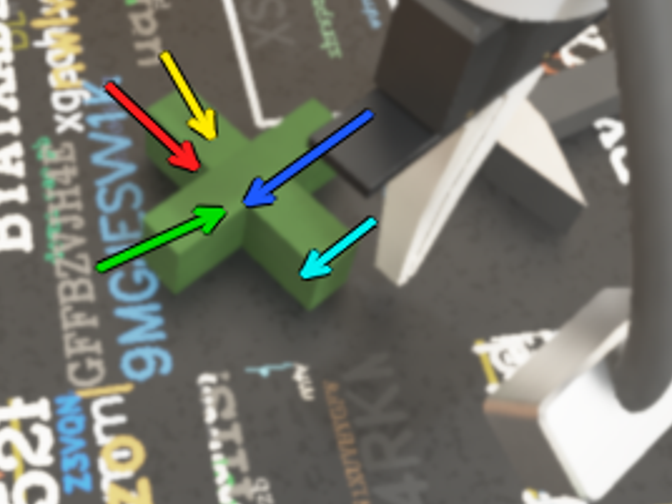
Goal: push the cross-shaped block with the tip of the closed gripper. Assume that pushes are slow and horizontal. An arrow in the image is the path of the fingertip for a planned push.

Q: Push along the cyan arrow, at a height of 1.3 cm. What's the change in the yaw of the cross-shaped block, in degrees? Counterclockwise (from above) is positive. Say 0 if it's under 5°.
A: -23
